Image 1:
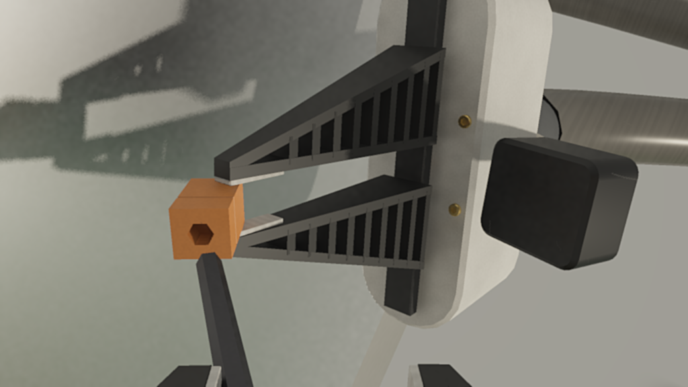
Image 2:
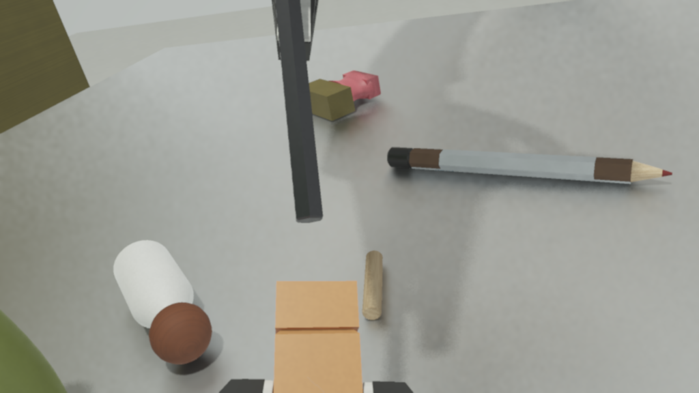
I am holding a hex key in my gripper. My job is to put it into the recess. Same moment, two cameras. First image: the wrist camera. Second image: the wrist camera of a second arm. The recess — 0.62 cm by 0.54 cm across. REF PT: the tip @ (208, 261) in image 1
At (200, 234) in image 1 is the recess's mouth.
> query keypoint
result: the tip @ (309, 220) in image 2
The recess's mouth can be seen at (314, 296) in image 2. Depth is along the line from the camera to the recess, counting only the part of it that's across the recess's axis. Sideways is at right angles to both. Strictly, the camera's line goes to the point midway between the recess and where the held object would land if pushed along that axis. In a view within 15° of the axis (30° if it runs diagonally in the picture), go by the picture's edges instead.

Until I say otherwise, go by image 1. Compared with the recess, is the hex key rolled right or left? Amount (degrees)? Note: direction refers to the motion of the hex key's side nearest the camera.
1° right

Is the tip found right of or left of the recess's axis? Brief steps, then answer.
Tip at (208, 261), recess at (200, 234)
Gap along the axis ≈ 12.2 mm
Pushed straight in, it lands at (218, 238)
Its miss has a component of 18.0 px right
Scale that way ≈ 4.4 px/mm
Offset = 18.0 / 4.4 = 4.1 mm
=> right

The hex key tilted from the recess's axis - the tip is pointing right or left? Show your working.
Tip at (208, 261)
30 mm back along its center line: (228, 356)
If it were straight, that would be at (171, 346)
The difference has a component of 56.3 px right
At about 6.27 px/mm, that's 56.3 / 6.27 = 9.0 mm
Its rear end leans asin(9.0 / 30) = 17° that way, so its tip points left
=> left
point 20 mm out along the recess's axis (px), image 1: (179, 275)
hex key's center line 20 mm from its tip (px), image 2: (298, 112)
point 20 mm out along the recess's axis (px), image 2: (313, 193)
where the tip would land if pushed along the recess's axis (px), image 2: (310, 287)

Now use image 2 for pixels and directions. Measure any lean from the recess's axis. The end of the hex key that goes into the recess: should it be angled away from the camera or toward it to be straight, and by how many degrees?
Toward the camera, 17°

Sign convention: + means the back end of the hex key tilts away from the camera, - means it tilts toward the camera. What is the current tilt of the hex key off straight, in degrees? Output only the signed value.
-17
